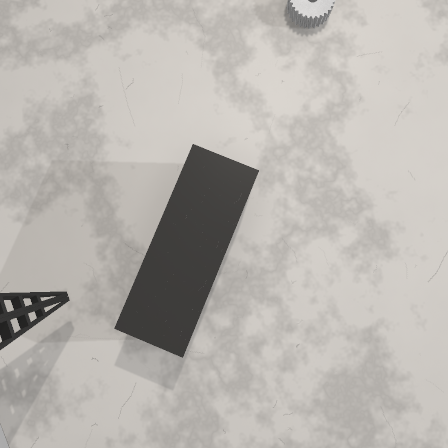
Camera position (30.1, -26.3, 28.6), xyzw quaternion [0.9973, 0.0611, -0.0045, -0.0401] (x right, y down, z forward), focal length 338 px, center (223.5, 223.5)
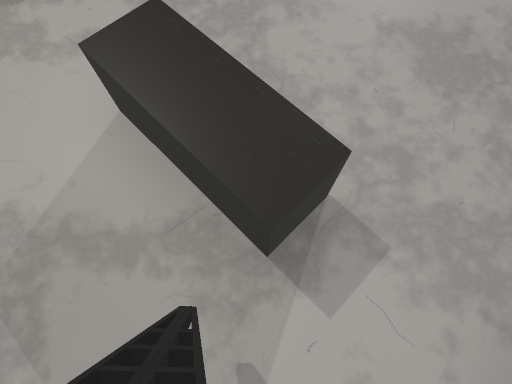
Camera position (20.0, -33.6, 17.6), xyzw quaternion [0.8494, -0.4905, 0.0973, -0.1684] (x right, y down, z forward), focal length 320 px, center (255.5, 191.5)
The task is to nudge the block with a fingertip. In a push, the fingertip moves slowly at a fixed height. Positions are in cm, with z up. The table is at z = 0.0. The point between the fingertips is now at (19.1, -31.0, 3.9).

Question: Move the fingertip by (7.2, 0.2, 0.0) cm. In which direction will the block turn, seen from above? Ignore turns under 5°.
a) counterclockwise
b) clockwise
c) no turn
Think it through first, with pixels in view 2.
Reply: The push goes from (187, 311) to (270, 170).
In view 2, it goes mostly up.
The center of mass is at (211, 126). Projected to the push's height, it's at (208, 112).
The push's line passes right of the center of mass.
Pushing up, right of the center of mass, turns it counterclockwise.
Answer: a

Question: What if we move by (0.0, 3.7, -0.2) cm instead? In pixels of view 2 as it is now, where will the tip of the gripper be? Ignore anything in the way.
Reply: (117, 265)

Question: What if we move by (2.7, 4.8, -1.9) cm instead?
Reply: (147, 213)

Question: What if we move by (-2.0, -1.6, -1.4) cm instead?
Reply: (199, 379)

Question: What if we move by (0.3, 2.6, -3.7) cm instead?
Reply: (163, 282)

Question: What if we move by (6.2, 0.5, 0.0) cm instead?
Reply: (253, 182)
